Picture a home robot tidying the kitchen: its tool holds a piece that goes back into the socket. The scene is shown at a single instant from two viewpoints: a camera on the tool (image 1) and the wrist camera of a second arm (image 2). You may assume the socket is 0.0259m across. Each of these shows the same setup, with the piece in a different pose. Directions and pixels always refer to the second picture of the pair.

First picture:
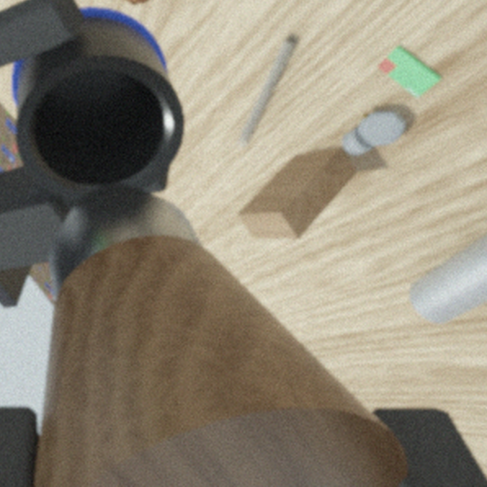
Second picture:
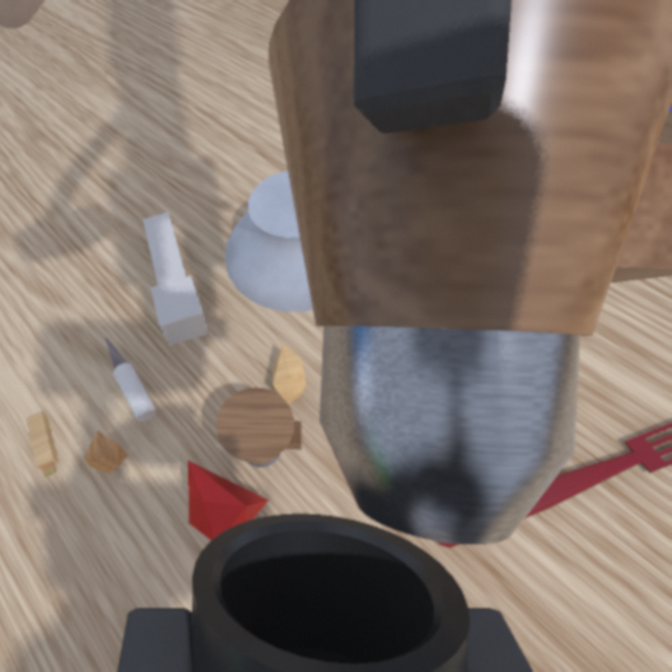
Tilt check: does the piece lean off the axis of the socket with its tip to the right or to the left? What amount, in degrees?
0 degrees
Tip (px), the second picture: (429, 512)
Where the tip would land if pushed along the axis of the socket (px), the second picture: (425, 602)
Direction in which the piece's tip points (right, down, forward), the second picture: [-0.04, 1.00, 0.02]
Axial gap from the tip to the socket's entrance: 11.0 mm

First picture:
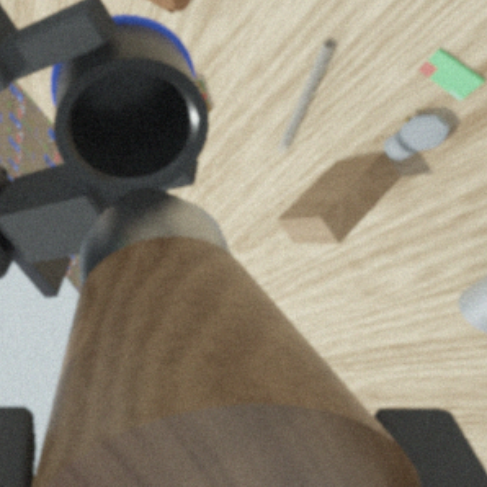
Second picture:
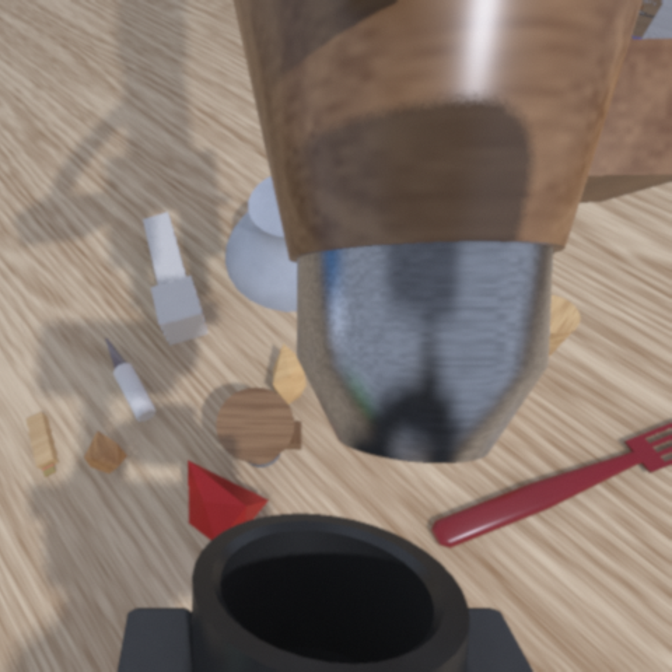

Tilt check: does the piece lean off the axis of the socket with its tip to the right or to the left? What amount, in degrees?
1 degree right
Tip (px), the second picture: (408, 439)
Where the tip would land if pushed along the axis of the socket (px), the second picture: (401, 596)
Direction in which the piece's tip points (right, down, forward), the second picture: [0.00, 1.00, 0.07]
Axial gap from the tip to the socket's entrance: 19.0 mm

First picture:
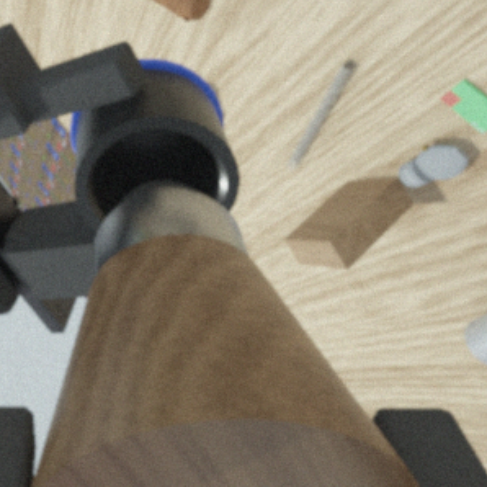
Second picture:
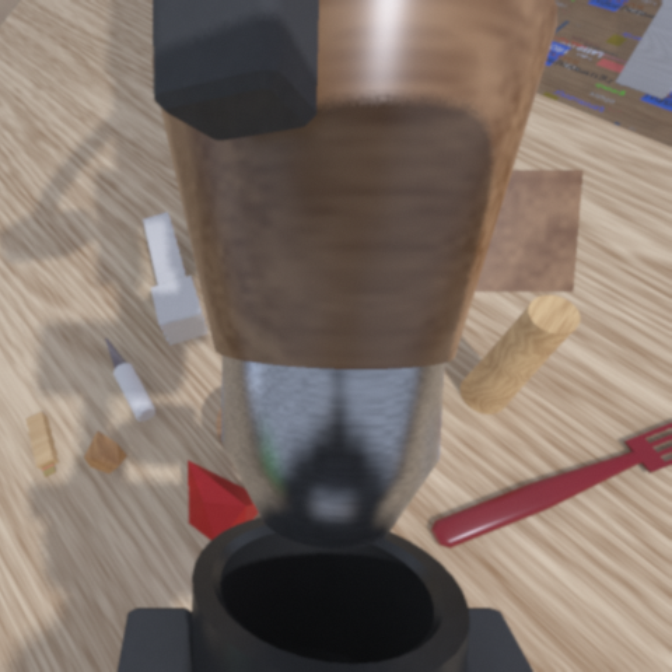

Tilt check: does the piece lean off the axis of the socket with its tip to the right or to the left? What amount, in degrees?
0 degrees
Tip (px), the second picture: (323, 513)
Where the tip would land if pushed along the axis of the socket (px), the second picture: (322, 575)
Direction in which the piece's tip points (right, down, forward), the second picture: [0.00, 0.99, 0.11]
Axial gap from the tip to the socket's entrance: 8.3 mm

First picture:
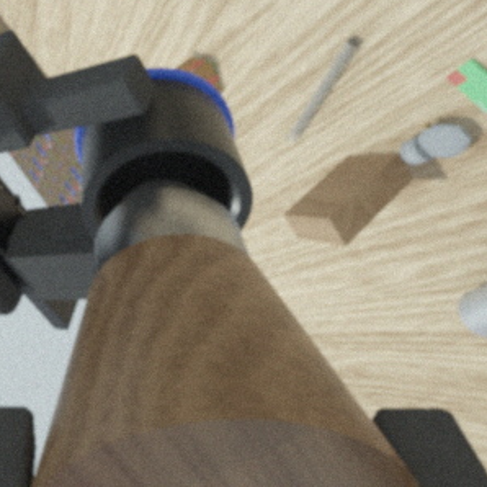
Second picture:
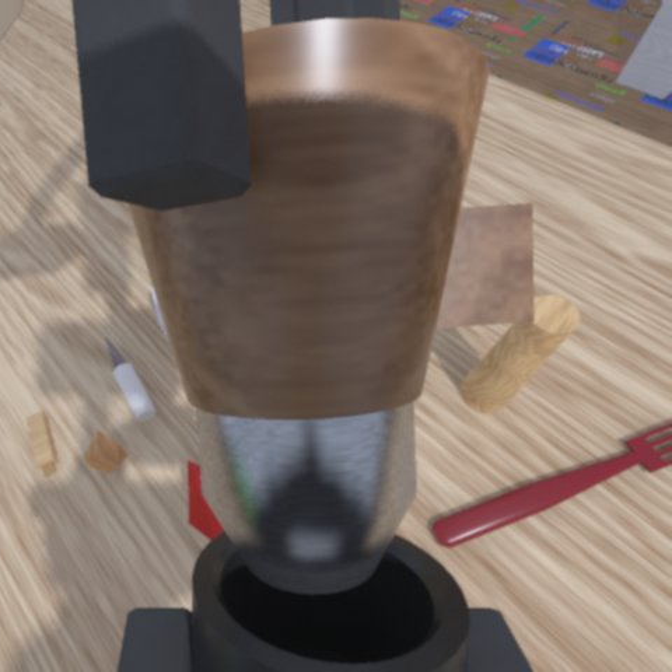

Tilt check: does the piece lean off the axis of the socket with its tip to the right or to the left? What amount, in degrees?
4 degrees right
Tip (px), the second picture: (309, 553)
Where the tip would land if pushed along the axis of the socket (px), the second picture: (308, 579)
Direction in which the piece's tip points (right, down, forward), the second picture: [0.07, 0.99, 0.08]
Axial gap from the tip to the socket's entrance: 3.4 mm

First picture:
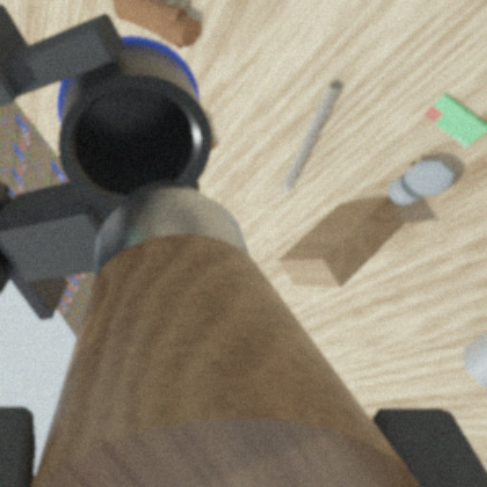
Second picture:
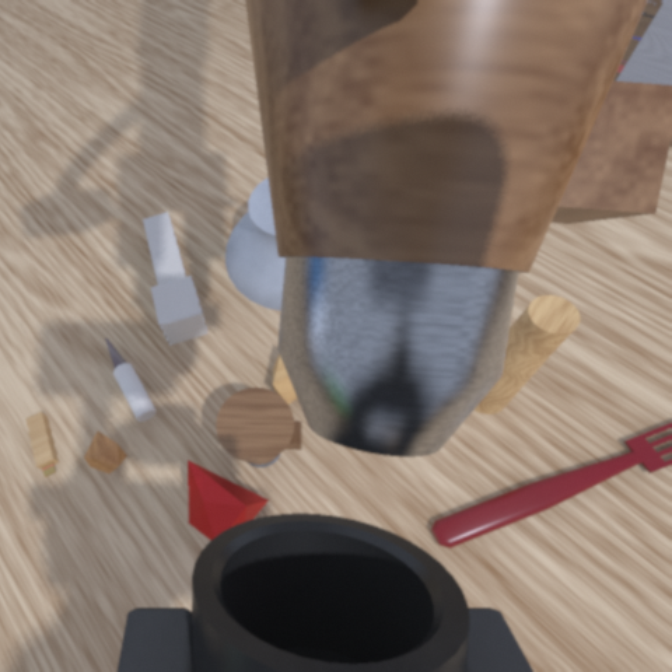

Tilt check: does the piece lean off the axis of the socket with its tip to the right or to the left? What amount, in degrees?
5 degrees left
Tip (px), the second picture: (372, 430)
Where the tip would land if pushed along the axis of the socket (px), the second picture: (367, 569)
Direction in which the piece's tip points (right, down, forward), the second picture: [-0.07, 0.99, 0.15]
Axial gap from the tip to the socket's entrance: 18.4 mm
